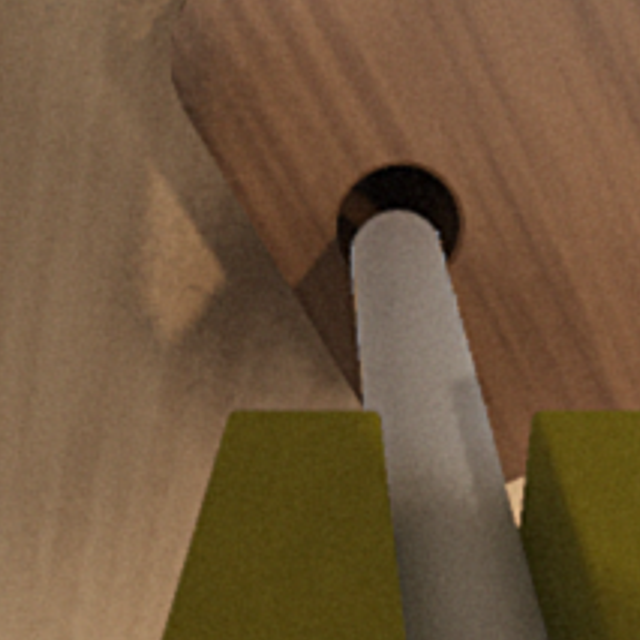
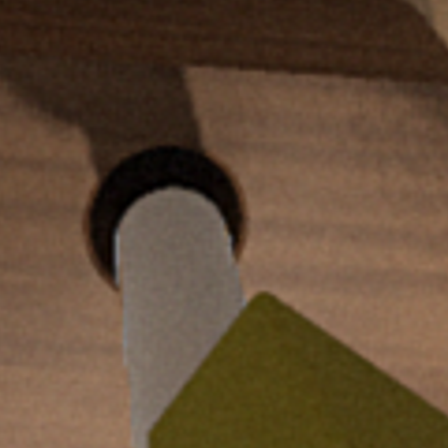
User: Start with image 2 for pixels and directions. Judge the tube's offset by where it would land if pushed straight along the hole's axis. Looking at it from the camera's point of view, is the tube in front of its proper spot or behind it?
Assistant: front
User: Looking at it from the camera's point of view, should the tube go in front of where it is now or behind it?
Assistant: behind
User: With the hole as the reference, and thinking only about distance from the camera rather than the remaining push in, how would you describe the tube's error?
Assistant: Closer to the camera than the target
